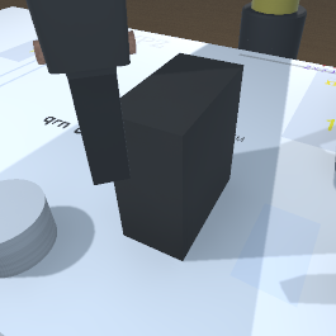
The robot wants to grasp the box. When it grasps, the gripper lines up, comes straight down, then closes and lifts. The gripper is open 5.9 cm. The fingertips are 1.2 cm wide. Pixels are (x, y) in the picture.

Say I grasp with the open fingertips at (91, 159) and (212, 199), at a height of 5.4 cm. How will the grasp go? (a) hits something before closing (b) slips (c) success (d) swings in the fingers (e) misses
c
